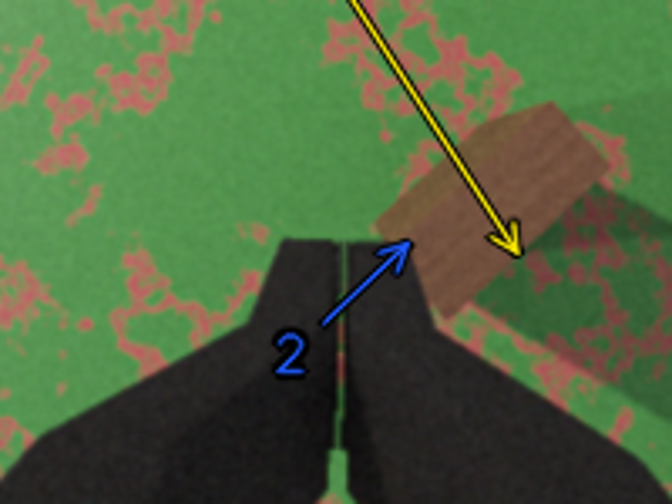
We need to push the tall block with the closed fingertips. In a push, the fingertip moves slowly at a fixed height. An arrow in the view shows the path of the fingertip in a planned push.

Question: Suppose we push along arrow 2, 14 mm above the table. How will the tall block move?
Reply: It slides along with almost no turn.
